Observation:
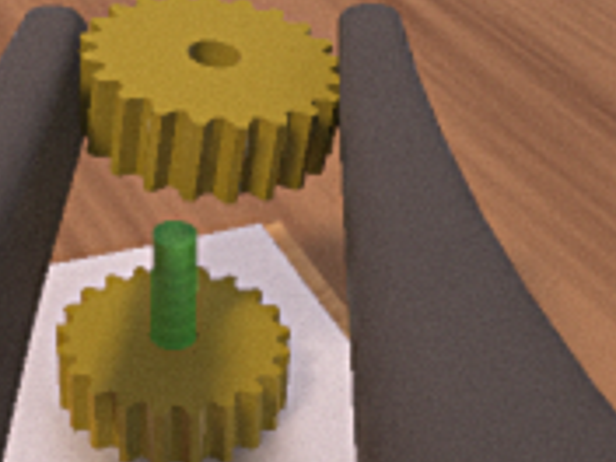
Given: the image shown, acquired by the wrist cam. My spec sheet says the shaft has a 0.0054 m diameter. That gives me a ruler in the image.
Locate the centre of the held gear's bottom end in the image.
(203, 127)
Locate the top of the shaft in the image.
(175, 233)
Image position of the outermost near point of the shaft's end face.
(174, 247)
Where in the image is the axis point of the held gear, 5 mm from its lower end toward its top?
(209, 89)
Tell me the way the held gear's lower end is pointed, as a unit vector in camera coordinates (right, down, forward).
[-0.17, 0.91, 0.38]
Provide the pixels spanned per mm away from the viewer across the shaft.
5.1
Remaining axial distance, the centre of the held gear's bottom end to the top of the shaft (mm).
14.1 mm
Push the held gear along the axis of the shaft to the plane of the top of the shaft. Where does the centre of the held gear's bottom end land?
(200, 230)
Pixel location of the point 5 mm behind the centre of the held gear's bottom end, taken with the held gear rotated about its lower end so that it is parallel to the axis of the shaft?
(205, 88)
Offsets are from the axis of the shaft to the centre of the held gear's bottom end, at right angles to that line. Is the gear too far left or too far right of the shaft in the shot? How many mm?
Right, 2.9 mm
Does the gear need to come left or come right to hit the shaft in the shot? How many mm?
Left, 2.9 mm
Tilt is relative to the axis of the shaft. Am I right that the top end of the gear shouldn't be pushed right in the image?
Yes
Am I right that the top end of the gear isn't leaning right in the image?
No
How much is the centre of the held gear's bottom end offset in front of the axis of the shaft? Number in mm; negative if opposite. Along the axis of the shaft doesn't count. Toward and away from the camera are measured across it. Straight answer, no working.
-0.8
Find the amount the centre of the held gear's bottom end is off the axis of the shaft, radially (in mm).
3.0
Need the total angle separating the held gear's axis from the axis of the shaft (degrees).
5
